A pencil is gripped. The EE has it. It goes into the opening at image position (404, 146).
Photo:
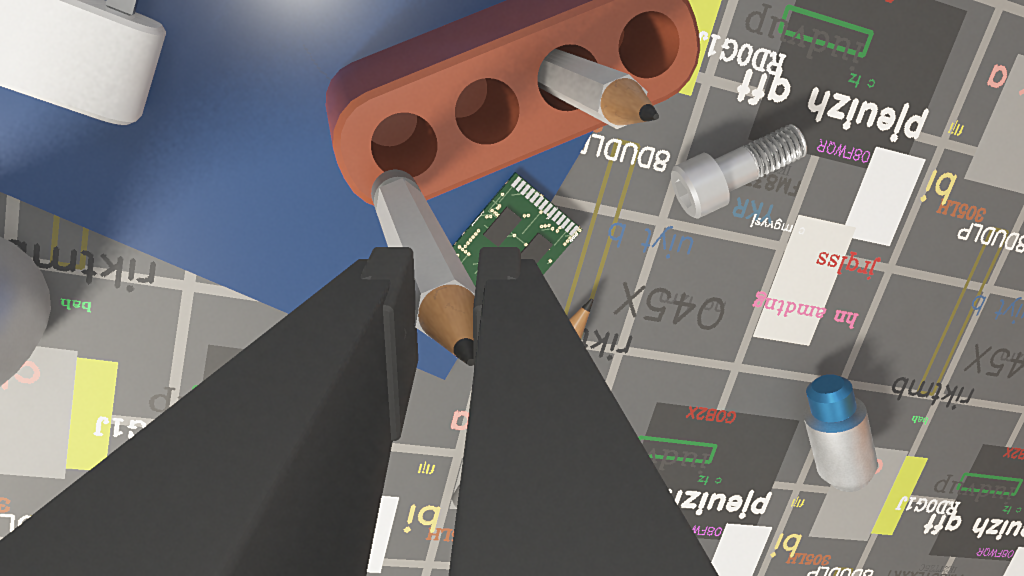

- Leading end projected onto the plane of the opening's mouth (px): [392, 185]
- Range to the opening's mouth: 19.2 cm
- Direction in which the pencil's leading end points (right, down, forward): [-0.24, -0.35, 0.90]
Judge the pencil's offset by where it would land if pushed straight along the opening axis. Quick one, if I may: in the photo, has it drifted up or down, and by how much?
Down, 9 mm
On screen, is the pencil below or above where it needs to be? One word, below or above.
below
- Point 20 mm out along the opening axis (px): [415, 165]
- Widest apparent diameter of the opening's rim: 67 px
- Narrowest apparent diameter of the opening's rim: 66 px
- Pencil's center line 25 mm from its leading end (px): [408, 223]
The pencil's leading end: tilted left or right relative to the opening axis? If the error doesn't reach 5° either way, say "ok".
ok
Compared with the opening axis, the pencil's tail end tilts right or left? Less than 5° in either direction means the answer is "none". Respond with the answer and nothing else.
none
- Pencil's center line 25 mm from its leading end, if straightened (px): [407, 223]
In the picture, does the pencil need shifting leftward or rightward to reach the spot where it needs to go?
It needs shifting rightward.
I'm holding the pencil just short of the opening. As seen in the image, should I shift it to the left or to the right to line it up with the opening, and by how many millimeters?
To the right, 3 mm
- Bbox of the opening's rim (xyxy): [370, 112, 437, 178]
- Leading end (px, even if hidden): [394, 191]
